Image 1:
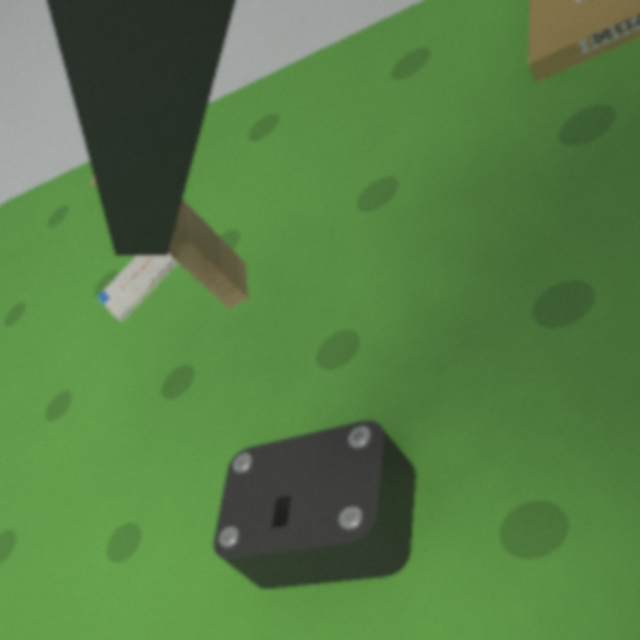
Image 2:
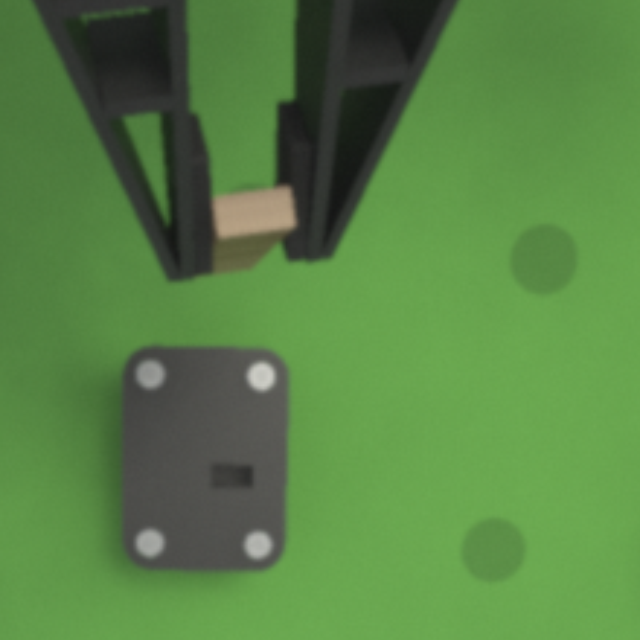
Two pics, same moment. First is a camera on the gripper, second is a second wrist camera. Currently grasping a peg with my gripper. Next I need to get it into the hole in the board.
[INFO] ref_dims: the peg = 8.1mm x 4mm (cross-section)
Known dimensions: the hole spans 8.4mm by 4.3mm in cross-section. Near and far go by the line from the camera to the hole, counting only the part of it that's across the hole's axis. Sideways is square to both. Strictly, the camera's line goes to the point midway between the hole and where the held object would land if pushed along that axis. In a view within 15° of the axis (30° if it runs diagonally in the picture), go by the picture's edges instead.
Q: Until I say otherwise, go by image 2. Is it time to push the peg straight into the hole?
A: Not yet. Swing the peg's tail end 7° left, pivoting on its tip. Turn it 10° clockwise, as seen from its tail end. Shift the peg 0.08 cm right and 3.08 cm down in the image. Then guide it straight in.
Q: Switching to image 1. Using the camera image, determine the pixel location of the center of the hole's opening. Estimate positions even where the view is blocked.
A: (281, 511)
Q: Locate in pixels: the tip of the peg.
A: (236, 285)
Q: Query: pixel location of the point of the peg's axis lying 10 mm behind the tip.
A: (200, 250)
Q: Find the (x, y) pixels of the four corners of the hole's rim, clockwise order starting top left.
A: (276, 497), (291, 494), (287, 526), (271, 528)
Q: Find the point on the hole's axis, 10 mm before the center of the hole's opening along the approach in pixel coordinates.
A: (259, 490)
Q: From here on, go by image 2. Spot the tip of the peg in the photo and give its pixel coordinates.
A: (220, 258)
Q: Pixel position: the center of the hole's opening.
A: (231, 475)
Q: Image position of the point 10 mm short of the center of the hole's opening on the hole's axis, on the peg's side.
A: (231, 478)
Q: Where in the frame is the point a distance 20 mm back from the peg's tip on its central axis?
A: (239, 232)
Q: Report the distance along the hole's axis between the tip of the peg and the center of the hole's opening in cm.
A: 6.63 cm
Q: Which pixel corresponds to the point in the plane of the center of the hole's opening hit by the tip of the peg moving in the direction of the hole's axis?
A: (227, 311)
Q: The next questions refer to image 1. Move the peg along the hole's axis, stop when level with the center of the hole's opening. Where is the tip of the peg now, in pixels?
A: (407, 484)
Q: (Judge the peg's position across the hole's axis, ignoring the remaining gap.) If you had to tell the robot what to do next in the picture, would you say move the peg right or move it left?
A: I'd say move it left.
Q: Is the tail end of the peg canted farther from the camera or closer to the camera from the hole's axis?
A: closer
